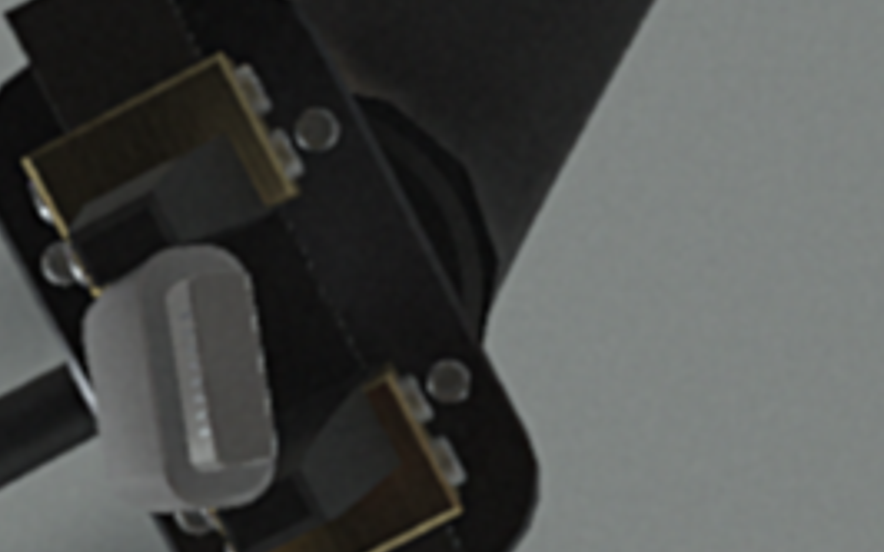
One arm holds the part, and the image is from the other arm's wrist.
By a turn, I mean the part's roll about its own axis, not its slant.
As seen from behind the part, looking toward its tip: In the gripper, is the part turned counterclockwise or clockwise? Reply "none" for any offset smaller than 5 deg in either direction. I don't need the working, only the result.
counterclockwise

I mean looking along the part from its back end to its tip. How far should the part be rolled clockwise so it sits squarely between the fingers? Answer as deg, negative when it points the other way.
20

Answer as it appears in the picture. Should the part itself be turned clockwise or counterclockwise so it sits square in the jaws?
counterclockwise

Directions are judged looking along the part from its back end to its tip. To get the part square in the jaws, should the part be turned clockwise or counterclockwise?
clockwise
